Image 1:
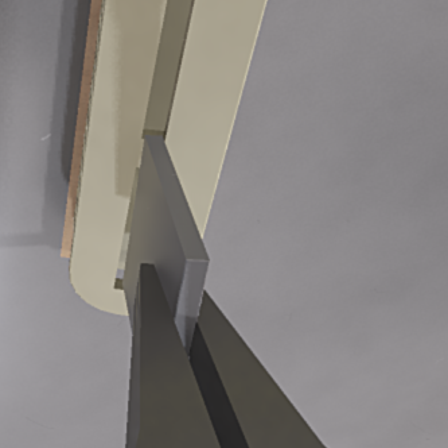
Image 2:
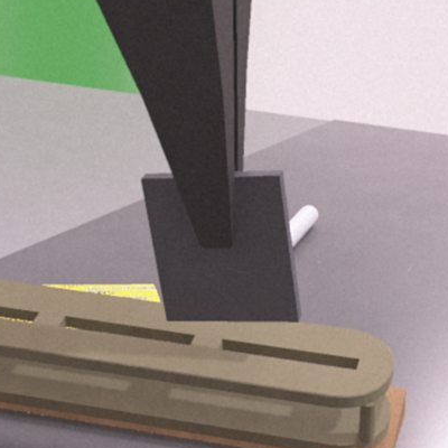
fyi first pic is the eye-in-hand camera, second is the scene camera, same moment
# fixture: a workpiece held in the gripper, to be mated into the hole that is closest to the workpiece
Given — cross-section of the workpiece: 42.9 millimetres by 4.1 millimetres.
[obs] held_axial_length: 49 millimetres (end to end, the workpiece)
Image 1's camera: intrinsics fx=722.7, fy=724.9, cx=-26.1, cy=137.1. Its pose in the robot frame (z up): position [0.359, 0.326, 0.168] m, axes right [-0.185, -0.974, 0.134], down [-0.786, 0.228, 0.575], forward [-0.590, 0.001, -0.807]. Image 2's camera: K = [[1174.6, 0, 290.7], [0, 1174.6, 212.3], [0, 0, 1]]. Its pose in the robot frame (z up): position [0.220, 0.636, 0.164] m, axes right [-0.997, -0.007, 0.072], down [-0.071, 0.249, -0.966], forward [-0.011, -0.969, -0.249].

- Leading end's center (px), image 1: [141, 213]
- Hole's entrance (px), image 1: [134, 233]
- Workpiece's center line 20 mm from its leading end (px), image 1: [154, 261]
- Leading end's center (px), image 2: [233, 318]
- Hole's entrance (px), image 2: [288, 354]
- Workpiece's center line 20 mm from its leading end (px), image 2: [224, 261]
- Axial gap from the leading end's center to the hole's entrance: 12 mm
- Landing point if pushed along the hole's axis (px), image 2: [234, 348]
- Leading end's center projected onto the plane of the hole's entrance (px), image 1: [140, 183]

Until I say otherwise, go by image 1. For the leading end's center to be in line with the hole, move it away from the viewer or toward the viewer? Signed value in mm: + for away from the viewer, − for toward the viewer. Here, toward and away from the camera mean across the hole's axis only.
17

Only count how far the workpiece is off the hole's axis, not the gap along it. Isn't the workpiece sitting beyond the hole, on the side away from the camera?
No

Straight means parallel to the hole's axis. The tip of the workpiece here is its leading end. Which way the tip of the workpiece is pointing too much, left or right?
It points too much to the left.

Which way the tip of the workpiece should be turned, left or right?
It should be turned to the right.

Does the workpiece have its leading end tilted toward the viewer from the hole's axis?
No

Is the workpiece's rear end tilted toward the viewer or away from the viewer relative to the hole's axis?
Toward
